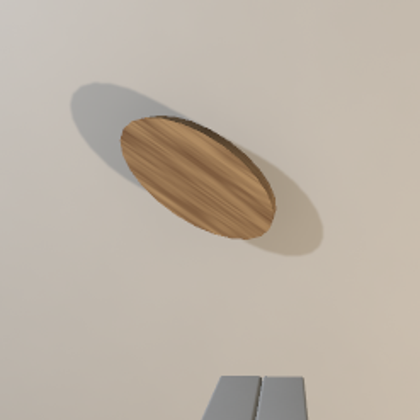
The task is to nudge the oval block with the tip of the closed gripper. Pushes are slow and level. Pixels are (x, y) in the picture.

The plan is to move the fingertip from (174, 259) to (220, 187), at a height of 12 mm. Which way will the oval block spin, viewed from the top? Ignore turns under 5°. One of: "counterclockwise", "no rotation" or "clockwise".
counterclockwise

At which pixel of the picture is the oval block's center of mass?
(203, 177)

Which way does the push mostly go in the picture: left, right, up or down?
up
